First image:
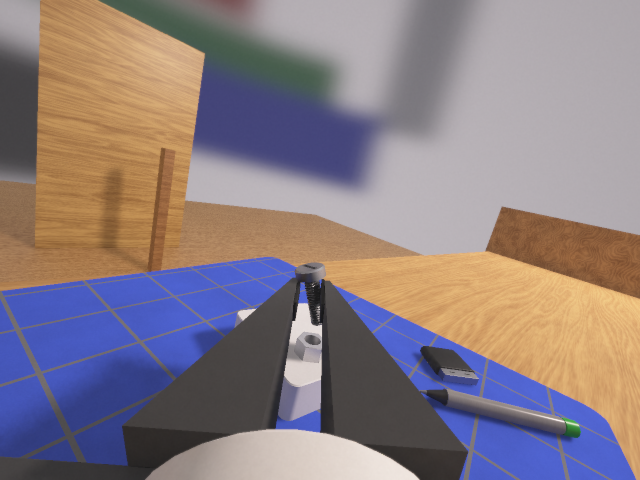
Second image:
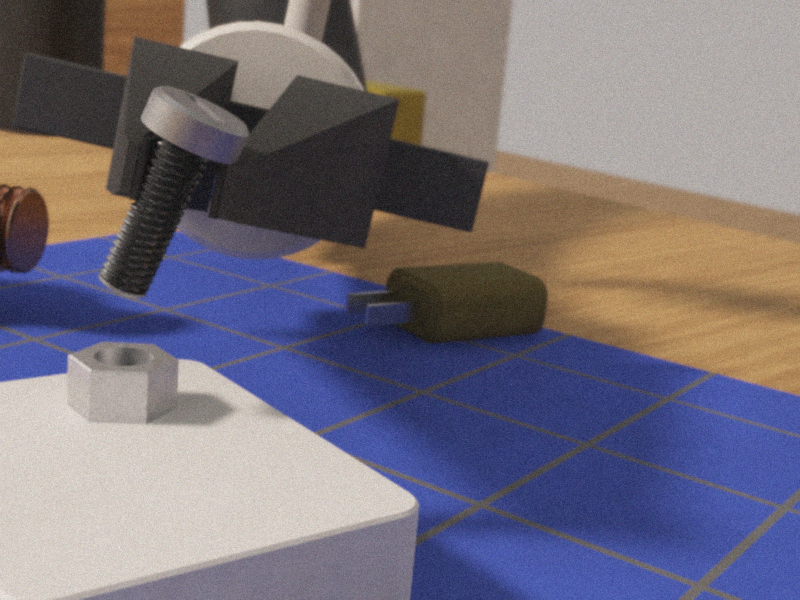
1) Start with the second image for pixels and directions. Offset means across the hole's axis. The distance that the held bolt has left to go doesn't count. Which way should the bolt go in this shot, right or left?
It should go right.

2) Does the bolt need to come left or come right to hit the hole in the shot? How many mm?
Right, 0.7 mm

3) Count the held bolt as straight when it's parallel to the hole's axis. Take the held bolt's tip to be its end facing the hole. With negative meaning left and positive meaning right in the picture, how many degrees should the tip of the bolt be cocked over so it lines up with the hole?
21°

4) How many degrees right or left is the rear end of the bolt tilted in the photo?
21° right.

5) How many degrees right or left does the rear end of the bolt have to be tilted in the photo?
21° left.

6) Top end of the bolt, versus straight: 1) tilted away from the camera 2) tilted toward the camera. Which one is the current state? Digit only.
2

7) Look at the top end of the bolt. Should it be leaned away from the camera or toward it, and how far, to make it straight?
Away from the camera, 5 degrees
